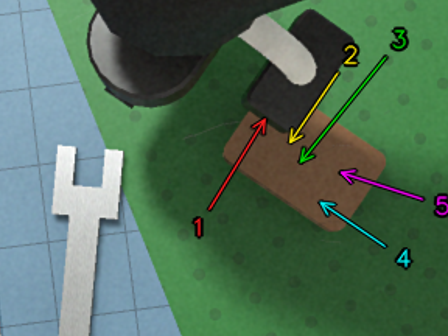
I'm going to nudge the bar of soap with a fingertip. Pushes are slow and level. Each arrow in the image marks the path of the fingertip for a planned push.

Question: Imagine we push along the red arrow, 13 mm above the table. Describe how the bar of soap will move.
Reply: It slides, and turns clockwise by about 40° (seen from above).
